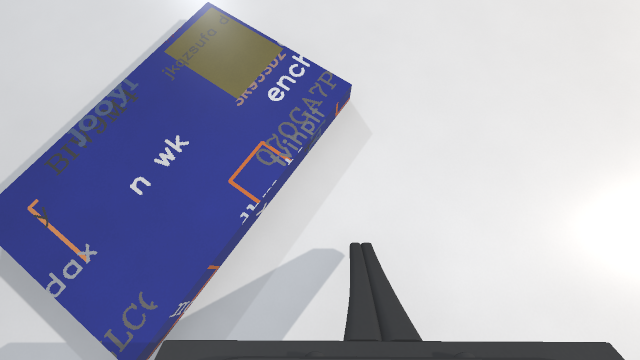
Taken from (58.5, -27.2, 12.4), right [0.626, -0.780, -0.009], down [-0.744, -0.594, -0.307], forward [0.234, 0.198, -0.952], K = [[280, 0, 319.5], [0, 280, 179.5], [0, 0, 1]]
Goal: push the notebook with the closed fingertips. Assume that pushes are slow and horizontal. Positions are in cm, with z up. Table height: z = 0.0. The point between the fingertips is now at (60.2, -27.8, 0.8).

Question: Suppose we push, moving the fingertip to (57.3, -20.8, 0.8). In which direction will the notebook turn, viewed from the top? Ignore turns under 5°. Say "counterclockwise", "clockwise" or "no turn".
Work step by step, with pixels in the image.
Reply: The push goes from (360, 246) to (189, 196).
In the image, it goes mostly left.
The center of mass is at (183, 152).
The push's line passes below the center of mass.
Pushing left, below the center of mass, turns it clockwise.
Answer: clockwise
